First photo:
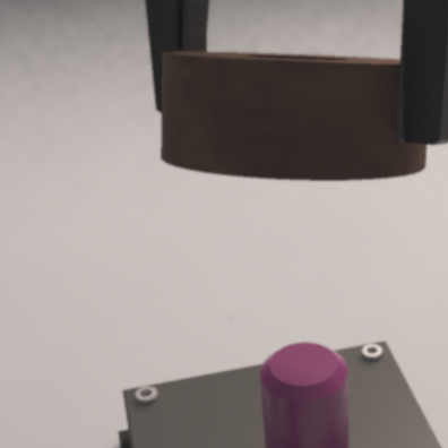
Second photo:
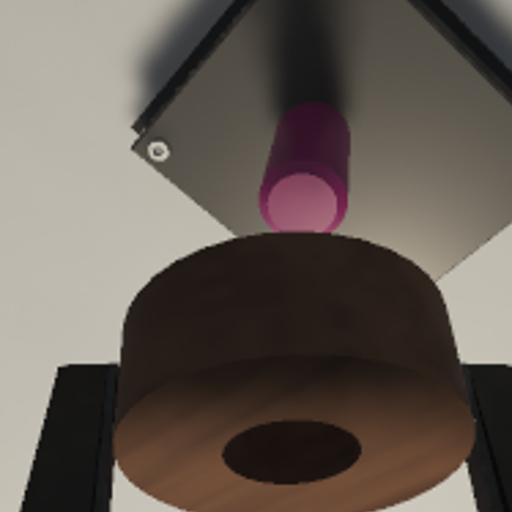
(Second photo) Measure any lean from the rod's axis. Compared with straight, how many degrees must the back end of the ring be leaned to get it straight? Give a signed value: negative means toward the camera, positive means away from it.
-18.5°

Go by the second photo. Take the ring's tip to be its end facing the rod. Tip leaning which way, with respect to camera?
Toward the camera.

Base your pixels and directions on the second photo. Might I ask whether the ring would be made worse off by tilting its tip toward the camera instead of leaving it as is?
Yes

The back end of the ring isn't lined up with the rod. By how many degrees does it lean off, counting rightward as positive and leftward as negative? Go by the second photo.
+10.3°

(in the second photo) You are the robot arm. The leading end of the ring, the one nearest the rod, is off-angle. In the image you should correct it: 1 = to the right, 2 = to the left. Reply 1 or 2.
1

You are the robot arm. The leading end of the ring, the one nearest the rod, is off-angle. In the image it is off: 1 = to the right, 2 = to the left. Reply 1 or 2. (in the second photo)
2
